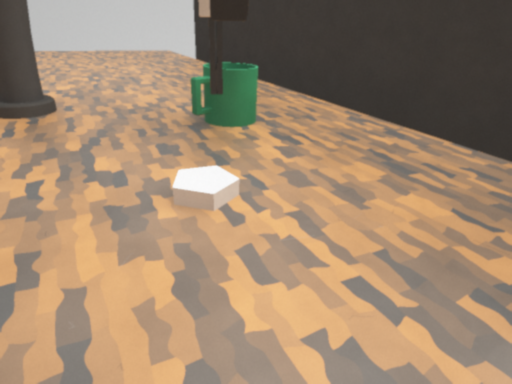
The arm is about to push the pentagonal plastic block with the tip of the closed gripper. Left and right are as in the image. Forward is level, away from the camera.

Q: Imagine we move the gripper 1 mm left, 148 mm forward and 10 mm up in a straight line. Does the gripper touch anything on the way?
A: Yes
